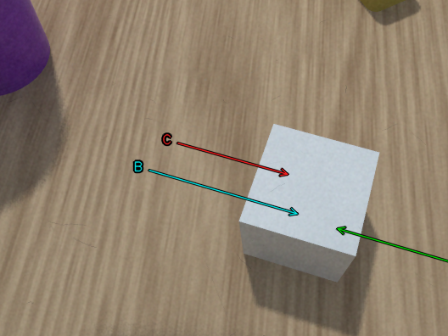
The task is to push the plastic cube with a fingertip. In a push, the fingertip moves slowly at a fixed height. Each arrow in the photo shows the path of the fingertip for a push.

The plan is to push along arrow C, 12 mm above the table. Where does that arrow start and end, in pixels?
From (177, 143) to (287, 174)

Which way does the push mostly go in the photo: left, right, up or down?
right

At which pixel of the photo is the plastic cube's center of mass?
(306, 206)

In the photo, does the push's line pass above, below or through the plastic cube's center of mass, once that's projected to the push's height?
Above it

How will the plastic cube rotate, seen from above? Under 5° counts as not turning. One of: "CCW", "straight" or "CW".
CW
